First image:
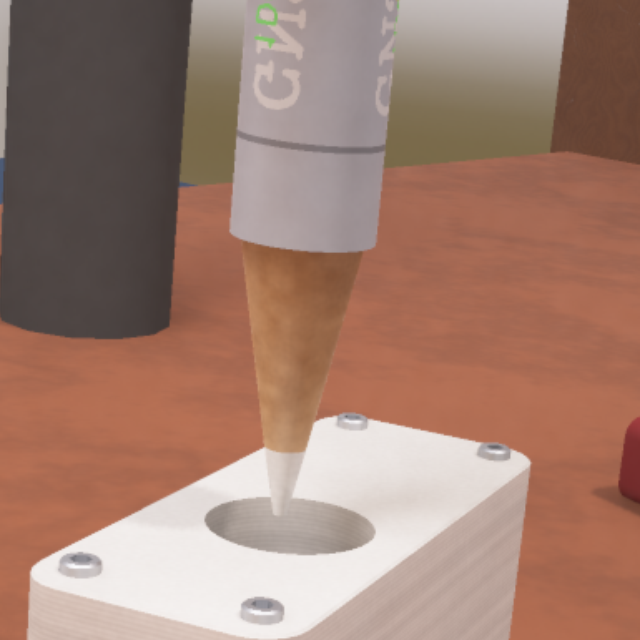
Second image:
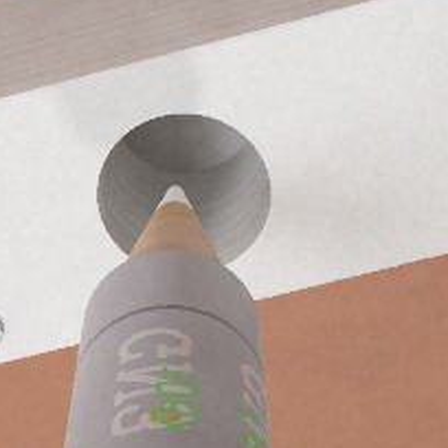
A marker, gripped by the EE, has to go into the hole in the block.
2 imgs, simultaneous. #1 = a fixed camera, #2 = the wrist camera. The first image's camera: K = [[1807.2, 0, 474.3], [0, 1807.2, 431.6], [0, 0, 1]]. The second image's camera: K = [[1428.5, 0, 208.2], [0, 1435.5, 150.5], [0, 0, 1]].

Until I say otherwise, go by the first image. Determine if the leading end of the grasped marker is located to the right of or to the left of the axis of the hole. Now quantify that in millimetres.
1 mm left

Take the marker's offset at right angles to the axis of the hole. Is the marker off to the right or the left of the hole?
It's off to the left.

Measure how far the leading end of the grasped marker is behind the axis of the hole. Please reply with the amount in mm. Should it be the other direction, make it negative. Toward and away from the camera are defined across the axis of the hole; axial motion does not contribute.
0
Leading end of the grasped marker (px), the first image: (279, 513)
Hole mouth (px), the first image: (290, 524)
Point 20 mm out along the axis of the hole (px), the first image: (304, 367)
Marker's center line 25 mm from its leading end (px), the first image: (296, 315)
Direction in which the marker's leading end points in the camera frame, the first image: [-0.11, 0.96, 0.27]
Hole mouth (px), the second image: (184, 195)
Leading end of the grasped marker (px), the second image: (175, 192)
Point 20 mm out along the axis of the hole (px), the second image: (183, 268)
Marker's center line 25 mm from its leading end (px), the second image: (172, 286)
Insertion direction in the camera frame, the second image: [-0.01, -0.36, 0.93]
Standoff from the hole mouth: 1 mm
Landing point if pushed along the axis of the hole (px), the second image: (175, 188)
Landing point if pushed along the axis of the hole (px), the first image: (278, 524)
